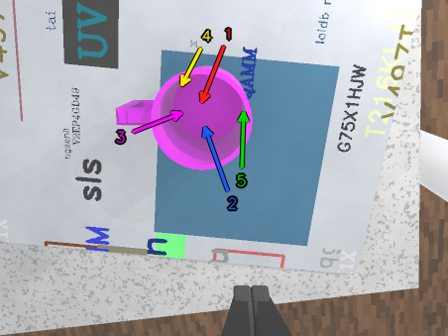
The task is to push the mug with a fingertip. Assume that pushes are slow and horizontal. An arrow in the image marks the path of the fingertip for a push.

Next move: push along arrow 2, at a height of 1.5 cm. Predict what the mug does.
It slides along with almost no turn.
